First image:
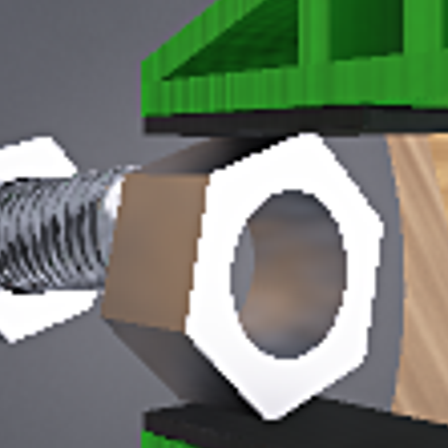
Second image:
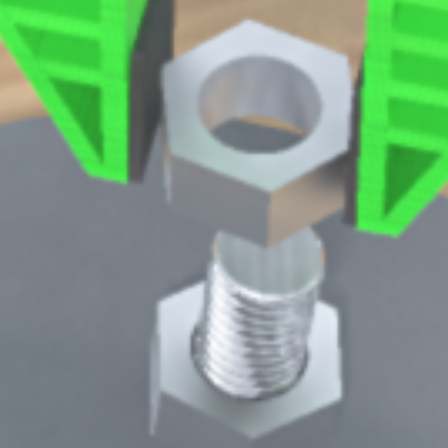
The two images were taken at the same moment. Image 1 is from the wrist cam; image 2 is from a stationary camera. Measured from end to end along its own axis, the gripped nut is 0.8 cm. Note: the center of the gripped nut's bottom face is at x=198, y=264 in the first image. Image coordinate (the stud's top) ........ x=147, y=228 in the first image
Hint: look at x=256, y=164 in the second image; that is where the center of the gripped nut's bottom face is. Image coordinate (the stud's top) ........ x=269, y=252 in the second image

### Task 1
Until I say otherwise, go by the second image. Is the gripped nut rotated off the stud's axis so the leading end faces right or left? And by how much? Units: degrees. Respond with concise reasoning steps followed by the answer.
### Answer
Leading end at x=256, y=164
10 mm back along its center line: x=259, y=93
If it were straight, that would be at x=269, y=98
The difference has a component of 10.7 px left
At about 11.84 px/mm, that's 10.7 / 11.84 = 0.9 mm
Its back end leans asin(0.9 / 10) = 5° that way, so its leading end points right
Answer: 5° right

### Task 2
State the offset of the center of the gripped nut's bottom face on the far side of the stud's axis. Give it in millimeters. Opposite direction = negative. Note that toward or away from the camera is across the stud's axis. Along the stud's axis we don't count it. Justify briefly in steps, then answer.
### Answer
The second image: leading end at x=256, y=164, stud at x=269, y=252
The first image: leading end at x=198, y=264, stud at x=147, y=228
Let g be the gap along the axis, d the offset away from the second image's camera, and s the offset to the right in the second image
s ≈ -2.6 mm
In the second image it looks 7.2 mm out along the axis: 0.56 g + 0.83 d = 7.2
In the first image it looks 3.3 mm out along the axis: 0.66 g - 0.75 d - 0.02 s = 3.3
Solving: g = 8.4 mm, d = 3.0 mm
Answer: 3.0

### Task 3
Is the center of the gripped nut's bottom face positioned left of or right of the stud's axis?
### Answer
left
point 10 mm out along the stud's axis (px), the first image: x=242, y=221
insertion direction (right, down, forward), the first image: [-0.61, 0.09, 0.79]
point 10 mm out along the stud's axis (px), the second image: x=282, y=188
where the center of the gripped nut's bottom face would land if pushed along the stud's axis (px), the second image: x=245, y=218
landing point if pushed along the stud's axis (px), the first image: x=120, y=266

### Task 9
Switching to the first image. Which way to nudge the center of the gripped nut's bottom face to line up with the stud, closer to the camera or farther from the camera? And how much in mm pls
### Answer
2.9 mm farther

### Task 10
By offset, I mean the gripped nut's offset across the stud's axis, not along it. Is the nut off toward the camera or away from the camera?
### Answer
toward the camera
